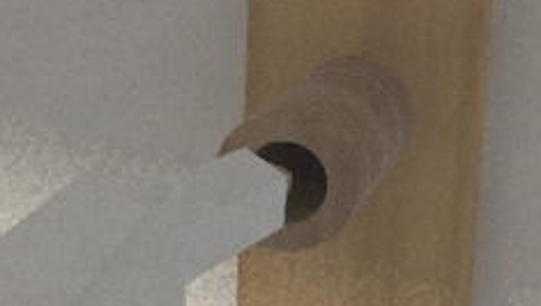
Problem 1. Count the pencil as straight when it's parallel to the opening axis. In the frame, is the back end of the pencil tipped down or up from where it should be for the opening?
up
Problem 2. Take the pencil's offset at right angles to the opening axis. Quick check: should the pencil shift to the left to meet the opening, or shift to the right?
It should shift to the left.
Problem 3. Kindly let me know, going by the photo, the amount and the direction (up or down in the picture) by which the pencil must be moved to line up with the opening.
Down, 7 mm
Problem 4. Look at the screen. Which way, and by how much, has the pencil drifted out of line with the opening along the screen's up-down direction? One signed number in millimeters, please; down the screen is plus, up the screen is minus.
-7 mm
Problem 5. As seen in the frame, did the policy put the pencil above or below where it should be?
Above
